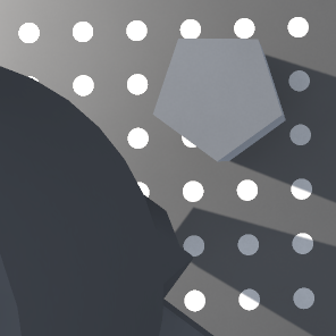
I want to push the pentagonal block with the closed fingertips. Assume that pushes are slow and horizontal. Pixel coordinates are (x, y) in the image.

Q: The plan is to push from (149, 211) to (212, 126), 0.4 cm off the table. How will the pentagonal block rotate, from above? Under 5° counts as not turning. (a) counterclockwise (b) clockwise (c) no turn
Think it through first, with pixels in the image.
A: In the image, it goes mostly up.
The center of mass is at (224, 98). Projected to the push's height, it's at (228, 101).
The push's line passes through the center of mass.
Pushing up, through the center of mass, slides it with almost no turn.
Answer: c
